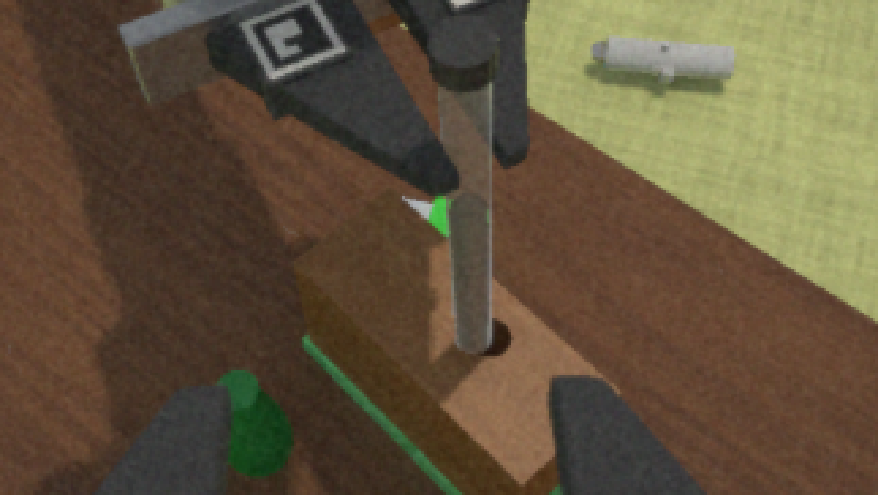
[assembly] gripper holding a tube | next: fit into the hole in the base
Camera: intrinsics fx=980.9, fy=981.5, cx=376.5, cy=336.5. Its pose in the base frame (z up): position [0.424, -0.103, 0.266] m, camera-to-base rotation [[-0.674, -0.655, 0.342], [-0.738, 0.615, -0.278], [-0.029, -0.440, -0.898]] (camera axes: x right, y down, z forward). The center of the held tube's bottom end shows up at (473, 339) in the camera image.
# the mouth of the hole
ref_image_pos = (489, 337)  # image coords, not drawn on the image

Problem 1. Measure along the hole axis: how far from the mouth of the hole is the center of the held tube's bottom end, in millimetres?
3.2 mm
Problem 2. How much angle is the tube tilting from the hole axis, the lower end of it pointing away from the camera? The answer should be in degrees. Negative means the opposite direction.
-1
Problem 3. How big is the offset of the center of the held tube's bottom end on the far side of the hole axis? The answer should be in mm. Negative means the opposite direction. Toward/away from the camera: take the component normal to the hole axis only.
-2.8
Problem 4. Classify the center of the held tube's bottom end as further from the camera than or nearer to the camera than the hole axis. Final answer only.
Nearer
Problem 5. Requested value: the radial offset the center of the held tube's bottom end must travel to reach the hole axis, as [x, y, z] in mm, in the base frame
[-1.4, -4.7, 0.0]
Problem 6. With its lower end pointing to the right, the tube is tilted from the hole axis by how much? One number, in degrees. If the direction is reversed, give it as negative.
4
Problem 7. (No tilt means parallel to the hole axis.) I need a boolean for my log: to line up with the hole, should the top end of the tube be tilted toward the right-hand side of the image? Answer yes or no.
yes
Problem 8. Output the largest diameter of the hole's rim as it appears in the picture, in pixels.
44
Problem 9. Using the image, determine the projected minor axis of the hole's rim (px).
39
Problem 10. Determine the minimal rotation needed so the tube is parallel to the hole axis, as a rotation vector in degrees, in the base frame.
[2, -4, 0]
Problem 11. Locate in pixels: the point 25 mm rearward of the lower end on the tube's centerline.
(471, 288)
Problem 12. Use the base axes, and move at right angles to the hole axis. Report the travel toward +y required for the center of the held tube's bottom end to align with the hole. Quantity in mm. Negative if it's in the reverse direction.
-4.7
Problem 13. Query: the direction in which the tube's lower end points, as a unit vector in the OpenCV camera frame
[0.10, 0.46, 0.88]
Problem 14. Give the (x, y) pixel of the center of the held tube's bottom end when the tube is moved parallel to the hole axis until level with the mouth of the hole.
(472, 345)
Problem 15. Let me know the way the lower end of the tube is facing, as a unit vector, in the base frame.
[-0.07, -0.04, -1.00]
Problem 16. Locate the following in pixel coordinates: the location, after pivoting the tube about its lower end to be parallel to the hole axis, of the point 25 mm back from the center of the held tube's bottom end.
(479, 290)
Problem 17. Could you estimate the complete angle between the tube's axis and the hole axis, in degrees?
4
